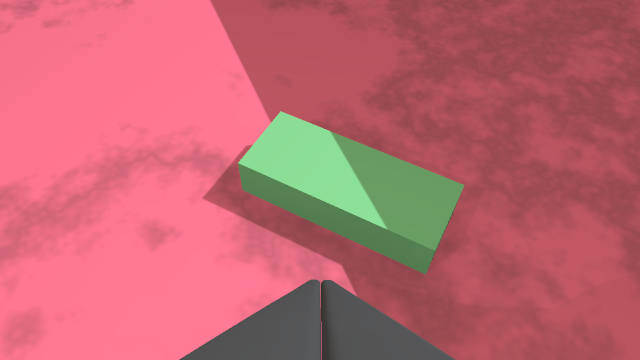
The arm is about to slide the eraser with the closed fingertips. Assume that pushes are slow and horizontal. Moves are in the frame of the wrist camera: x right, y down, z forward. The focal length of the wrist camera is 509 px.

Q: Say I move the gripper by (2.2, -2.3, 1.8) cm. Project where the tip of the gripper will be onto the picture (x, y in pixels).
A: (397, 196)

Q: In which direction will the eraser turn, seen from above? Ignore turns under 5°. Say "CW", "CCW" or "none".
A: CCW
